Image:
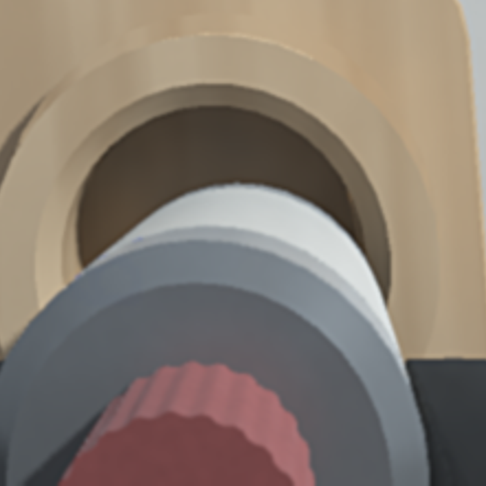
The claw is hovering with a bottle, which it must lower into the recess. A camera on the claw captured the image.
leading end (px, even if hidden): (241, 328)
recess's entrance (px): (212, 263)
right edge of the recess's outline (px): (367, 264)
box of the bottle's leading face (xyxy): [124, 207, 359, 452]
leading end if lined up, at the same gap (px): (212, 265)
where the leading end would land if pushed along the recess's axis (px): (241, 326)
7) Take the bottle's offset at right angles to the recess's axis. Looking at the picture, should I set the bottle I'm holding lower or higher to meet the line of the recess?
higher
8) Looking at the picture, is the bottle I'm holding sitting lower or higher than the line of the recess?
lower
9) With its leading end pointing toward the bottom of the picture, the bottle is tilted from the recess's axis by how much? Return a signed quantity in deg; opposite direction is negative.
2
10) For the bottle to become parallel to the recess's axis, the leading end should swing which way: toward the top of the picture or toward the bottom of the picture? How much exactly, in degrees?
up, 2°
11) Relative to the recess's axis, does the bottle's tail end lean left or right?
left
